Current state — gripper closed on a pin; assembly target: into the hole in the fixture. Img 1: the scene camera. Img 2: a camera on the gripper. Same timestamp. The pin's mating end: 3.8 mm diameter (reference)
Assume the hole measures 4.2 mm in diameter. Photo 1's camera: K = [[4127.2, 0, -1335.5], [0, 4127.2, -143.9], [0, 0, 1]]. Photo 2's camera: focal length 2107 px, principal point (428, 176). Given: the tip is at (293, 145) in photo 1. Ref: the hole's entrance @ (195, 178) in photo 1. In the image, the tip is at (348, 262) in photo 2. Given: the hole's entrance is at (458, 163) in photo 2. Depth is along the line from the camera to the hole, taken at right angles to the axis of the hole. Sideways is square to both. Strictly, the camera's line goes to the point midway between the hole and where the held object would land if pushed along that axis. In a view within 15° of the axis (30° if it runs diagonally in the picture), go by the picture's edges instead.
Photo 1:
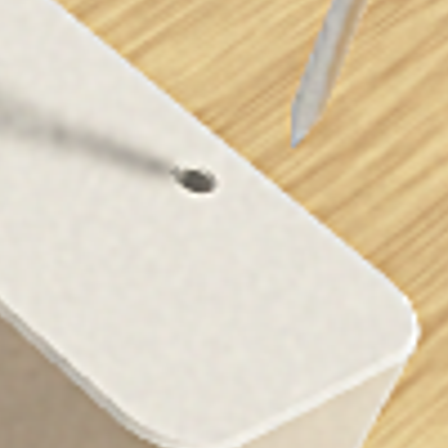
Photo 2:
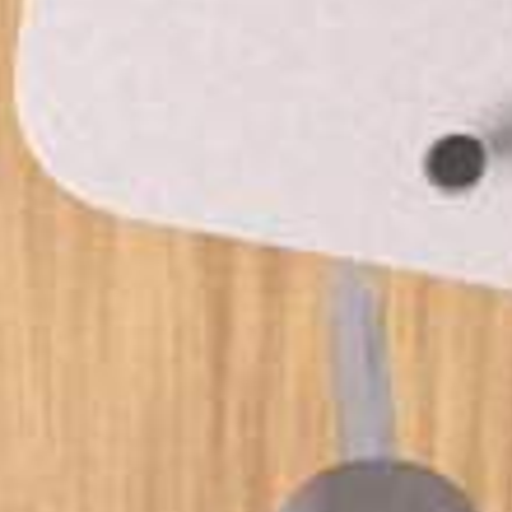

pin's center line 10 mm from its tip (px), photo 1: (318, 80)
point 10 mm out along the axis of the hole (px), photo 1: (223, 119)
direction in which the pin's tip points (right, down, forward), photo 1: [-0.07, 0.81, 0.58]
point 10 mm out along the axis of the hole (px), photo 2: (459, 214)
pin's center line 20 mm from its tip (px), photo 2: (361, 407)
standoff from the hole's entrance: 9.1 mm
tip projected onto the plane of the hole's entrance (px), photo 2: (353, 213)
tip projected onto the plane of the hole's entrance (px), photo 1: (266, 199)
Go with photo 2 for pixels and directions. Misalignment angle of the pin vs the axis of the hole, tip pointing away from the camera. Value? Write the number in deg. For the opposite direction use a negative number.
-3
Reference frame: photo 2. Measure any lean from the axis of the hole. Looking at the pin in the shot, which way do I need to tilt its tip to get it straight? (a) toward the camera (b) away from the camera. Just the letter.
b
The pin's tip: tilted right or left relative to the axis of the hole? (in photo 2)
left
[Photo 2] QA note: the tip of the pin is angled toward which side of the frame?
Left
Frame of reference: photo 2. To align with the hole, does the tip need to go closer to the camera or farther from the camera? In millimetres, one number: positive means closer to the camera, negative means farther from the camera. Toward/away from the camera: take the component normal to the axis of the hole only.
4.2
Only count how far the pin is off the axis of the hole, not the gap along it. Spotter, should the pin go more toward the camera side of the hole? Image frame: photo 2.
Yes
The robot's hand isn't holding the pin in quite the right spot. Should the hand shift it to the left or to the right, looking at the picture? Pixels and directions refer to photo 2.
It should shift it to the right.
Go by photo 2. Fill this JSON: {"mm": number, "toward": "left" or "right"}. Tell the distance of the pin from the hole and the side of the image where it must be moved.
{"mm": 7.4, "toward": "right"}
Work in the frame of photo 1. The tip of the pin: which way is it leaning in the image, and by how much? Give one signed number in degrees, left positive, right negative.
-4°
